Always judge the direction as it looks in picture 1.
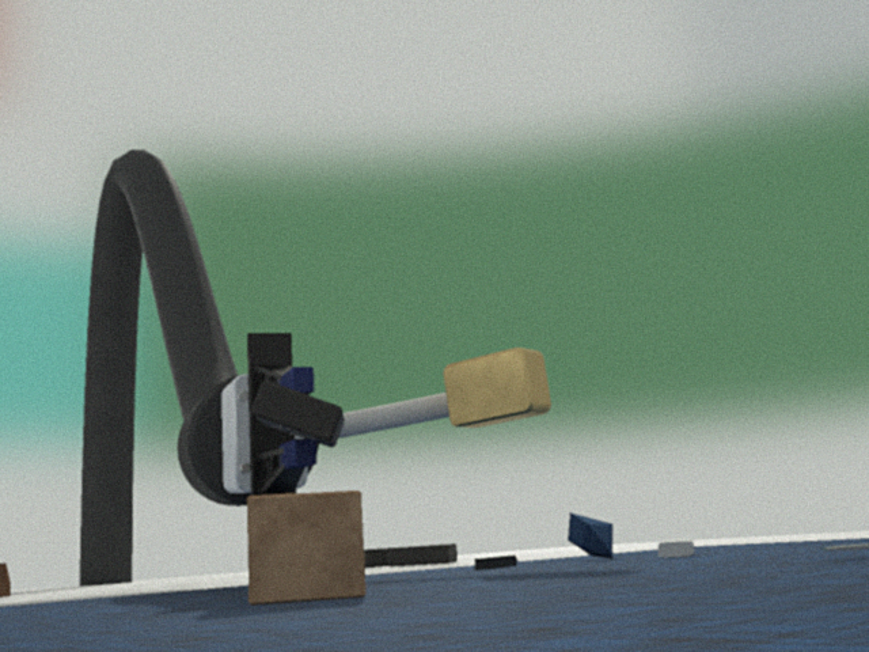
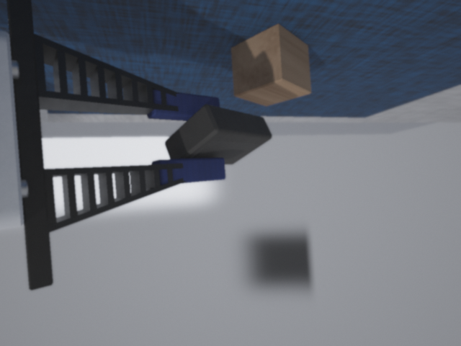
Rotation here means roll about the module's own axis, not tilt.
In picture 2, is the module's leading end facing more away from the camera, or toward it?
away
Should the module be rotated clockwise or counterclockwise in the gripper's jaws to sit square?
counterclockwise
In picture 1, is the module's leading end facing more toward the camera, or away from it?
toward
